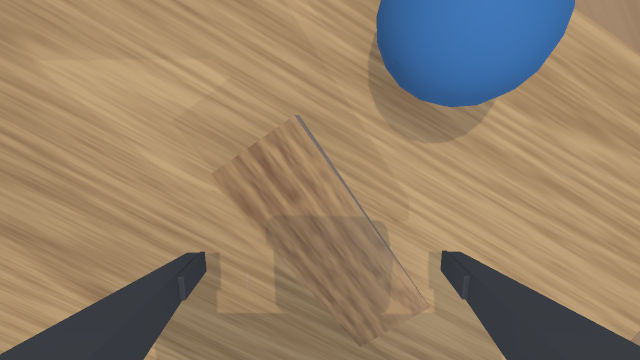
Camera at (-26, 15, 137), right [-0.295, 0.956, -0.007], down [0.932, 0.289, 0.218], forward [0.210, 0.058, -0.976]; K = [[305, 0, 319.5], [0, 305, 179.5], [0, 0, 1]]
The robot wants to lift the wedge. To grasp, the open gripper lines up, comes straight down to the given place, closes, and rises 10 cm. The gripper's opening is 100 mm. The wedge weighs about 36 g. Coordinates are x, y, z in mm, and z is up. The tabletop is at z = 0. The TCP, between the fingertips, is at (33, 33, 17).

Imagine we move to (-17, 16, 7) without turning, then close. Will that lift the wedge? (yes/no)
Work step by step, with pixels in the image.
Open fingertips: (200, 135) and (437, 133)
Their height above the table: 7 mm
Way in: clear.
The fingers overlap it by 16 mm from their tips.
They meet a corner or a slope.
That's too steep for friction to hold.
Answer: no
